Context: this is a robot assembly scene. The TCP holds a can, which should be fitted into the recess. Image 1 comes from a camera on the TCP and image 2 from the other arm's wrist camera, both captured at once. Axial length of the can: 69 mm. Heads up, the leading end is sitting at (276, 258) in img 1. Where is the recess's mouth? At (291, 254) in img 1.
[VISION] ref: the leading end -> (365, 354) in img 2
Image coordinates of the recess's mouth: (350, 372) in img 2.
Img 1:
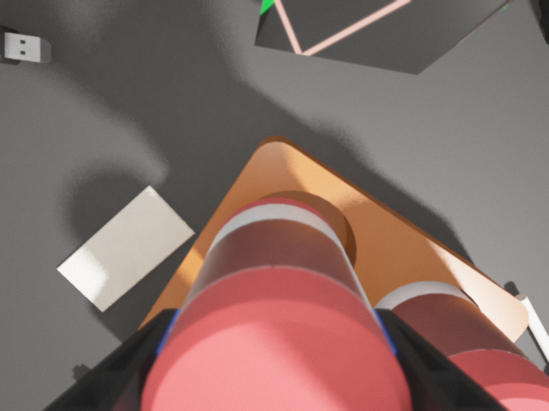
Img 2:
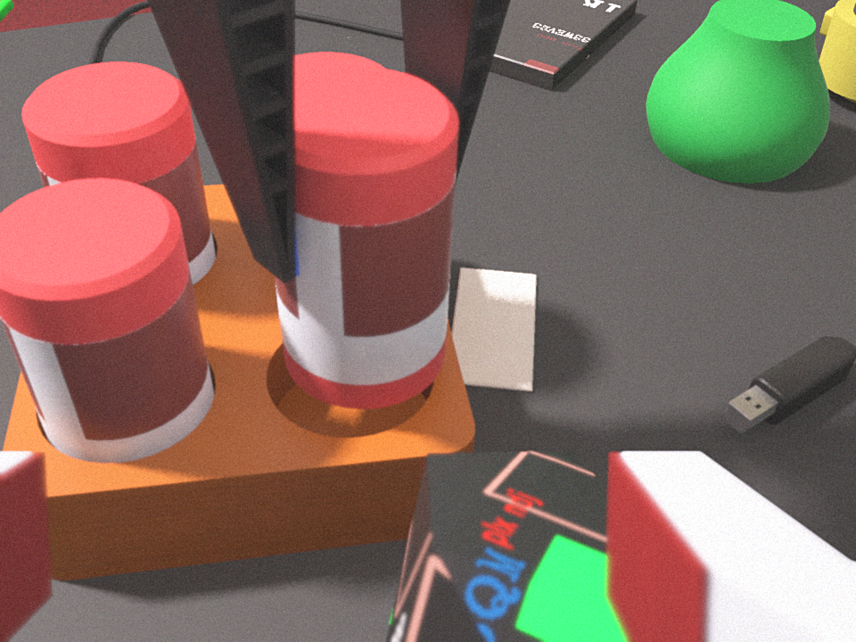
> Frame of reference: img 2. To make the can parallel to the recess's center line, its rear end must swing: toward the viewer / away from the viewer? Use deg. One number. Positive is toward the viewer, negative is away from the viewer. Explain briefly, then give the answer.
Leading end at (365, 354)
50 mm back along its center line: (360, 189)
If it were straight, that would be at (360, 189)
The difference has a component of 0.0 px away from the viewer
At about 2.69 px/mm, that's 0.0 / 2.69 = 0.0 mm
Its rear end leans asin(0.0 / 50) = 0° that way
So: 0
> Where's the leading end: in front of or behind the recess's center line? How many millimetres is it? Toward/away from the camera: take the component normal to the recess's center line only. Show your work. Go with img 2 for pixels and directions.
Img 2: leading end at (365, 354), recess at (350, 372)
Img 1: leading end at (276, 258), recess at (291, 254)
Let g be the gap along the axis, d the offset away from img 2's camera, and s the offset to the right in img 2
s ≈ 3.7 mm
In img 2 it looks 4.4 mm out along the axis: 0.69 g + 0.72 d - 0.01 s = 4.4
In img 1 it looks -4.8 mm across the axis (right is positive): -0.7 d - 0.71 s = -4.8
Solving: g = 3.2 mm, d = 3.1 mm
So: 3.1 mm behind
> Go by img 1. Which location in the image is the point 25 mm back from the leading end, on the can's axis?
(276, 294)
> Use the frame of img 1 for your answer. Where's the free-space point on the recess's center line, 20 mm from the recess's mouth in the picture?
(294, 280)
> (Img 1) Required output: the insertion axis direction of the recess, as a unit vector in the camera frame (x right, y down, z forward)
[0.00, -0.23, 0.97]
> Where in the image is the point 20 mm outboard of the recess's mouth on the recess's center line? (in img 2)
(348, 314)
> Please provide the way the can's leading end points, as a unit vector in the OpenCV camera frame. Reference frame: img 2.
[-0.03, 0.73, 0.68]
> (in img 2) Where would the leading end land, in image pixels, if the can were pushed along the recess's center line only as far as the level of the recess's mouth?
(365, 363)
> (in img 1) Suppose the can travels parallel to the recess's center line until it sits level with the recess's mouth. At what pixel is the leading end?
(276, 254)
